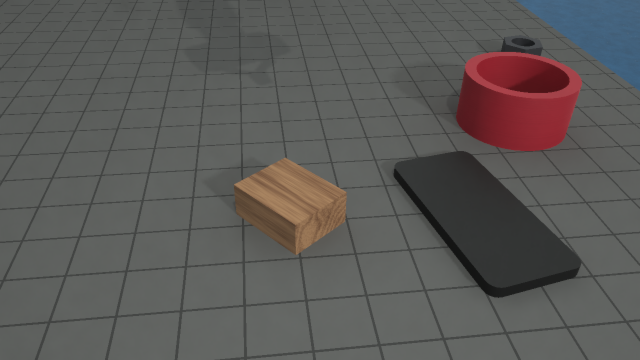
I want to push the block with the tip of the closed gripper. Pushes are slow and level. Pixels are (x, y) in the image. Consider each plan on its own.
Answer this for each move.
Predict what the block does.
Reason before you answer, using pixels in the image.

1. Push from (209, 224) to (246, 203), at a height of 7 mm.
Center of mass: (290, 203)
Looking along the push, its line passes 27 mm left of the center of mass.
Pushing on the left turns it clockwise.
Answer: It slides, and turns clockwise by about 20° (seen from above).

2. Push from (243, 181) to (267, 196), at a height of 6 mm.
Center of mass: (290, 203)
Looking along the push, its line passes 1 mm right of the center of mass.
That leaves almost no lever to turn it.
Answer: It slides along with almost no turn.
